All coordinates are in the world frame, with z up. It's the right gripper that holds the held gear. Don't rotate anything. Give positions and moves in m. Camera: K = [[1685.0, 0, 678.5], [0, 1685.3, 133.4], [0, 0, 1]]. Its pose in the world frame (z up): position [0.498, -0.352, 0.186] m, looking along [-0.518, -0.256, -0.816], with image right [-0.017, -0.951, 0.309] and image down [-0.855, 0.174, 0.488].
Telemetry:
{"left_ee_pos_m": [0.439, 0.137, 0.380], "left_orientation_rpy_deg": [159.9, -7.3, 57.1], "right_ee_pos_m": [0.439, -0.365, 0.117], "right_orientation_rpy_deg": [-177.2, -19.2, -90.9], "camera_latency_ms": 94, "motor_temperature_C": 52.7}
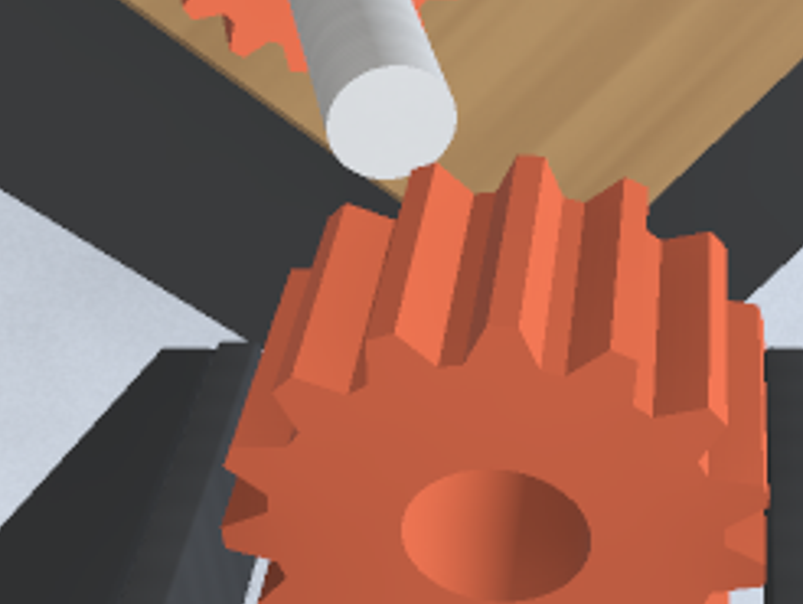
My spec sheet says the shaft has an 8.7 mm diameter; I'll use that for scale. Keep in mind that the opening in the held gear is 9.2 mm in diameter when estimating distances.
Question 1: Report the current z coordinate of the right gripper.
0.117 m
